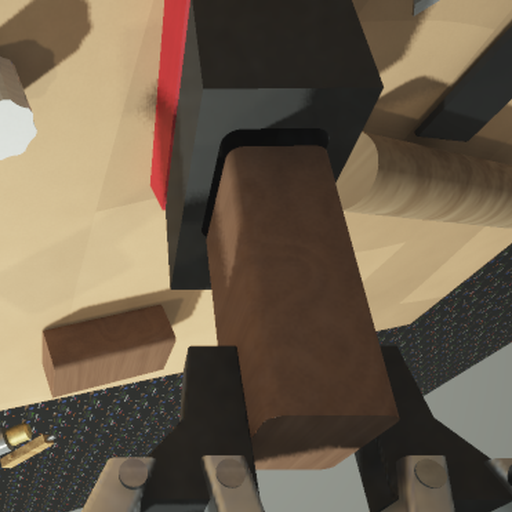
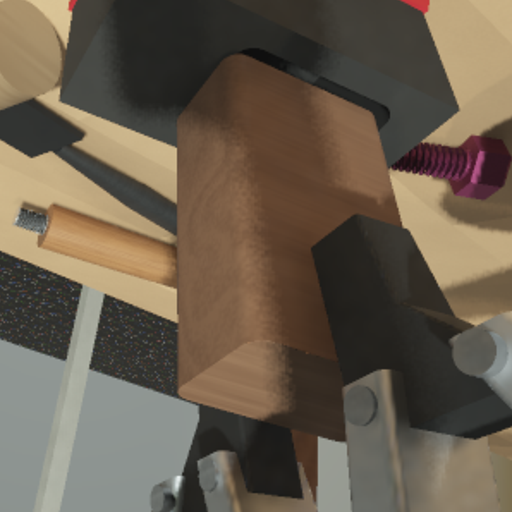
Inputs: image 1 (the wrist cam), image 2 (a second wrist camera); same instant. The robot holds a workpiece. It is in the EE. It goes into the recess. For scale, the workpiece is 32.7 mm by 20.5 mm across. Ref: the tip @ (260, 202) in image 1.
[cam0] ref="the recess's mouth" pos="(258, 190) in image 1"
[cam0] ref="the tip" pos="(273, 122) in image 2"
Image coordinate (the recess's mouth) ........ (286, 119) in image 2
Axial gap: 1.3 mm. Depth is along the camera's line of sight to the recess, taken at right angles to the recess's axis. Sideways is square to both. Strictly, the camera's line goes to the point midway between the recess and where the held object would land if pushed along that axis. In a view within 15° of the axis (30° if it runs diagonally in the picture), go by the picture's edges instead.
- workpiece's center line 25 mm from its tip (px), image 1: (277, 296)
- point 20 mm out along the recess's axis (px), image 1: (271, 263)
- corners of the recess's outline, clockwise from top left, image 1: (223, 129), (335, 128), (286, 238), (199, 238)
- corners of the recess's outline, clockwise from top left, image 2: (245, 41), (399, 112), (319, 182), (179, 125)
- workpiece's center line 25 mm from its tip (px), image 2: (286, 224)
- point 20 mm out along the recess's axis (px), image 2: (297, 197)
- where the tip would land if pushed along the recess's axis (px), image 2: (272, 117)
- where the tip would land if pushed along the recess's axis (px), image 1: (259, 198)
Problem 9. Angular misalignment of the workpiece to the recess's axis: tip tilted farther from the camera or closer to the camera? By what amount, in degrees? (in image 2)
0°
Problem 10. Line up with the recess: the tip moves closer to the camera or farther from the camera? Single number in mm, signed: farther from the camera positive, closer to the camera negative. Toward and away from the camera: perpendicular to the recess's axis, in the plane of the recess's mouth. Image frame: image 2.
1.1
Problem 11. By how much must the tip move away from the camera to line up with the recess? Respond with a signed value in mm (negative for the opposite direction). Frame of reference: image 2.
1.1
